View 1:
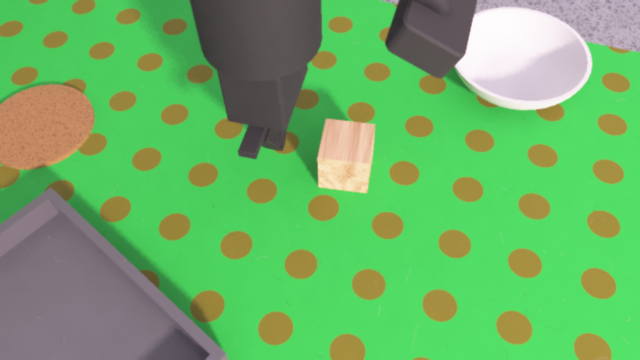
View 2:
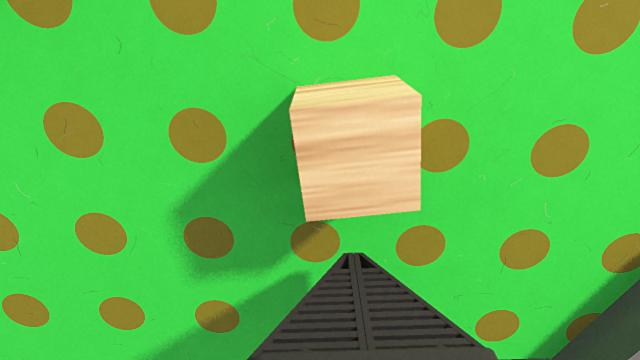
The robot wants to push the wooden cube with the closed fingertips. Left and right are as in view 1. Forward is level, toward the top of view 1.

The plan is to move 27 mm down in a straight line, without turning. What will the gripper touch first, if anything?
The table
